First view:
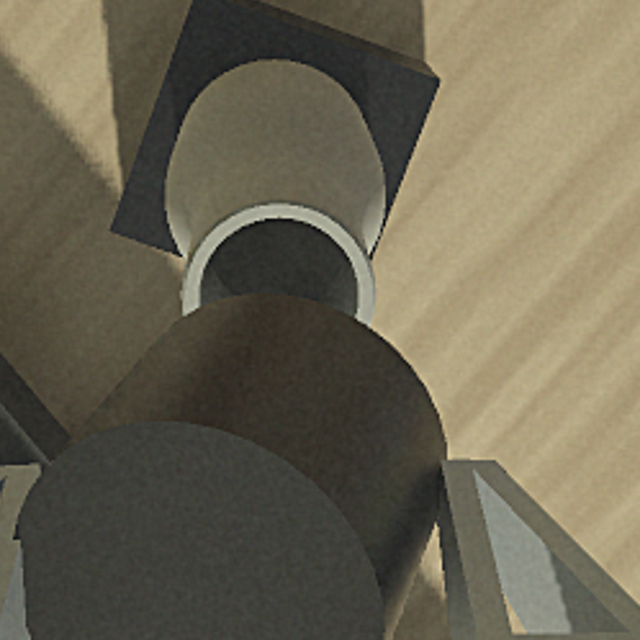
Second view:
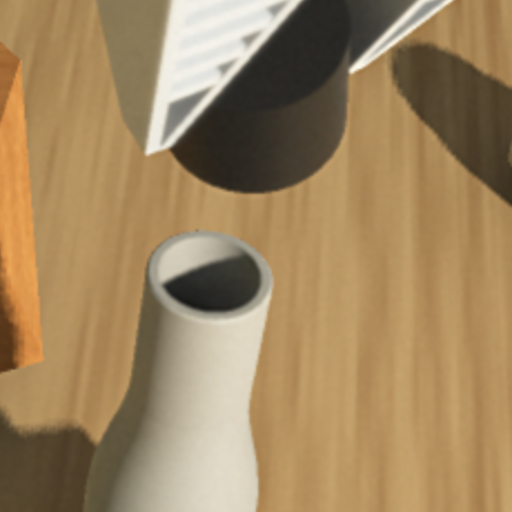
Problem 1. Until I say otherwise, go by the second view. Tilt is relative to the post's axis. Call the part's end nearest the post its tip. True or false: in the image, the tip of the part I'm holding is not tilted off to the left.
True
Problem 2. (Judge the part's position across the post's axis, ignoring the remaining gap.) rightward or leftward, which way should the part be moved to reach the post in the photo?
leftward
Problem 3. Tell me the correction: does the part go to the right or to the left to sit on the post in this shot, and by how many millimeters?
To the left, 1.6 millimeters
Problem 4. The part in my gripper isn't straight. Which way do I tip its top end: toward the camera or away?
Away from the camera.
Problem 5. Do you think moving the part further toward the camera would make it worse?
Yes
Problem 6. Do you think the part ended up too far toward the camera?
Yes
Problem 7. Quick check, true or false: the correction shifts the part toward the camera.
False
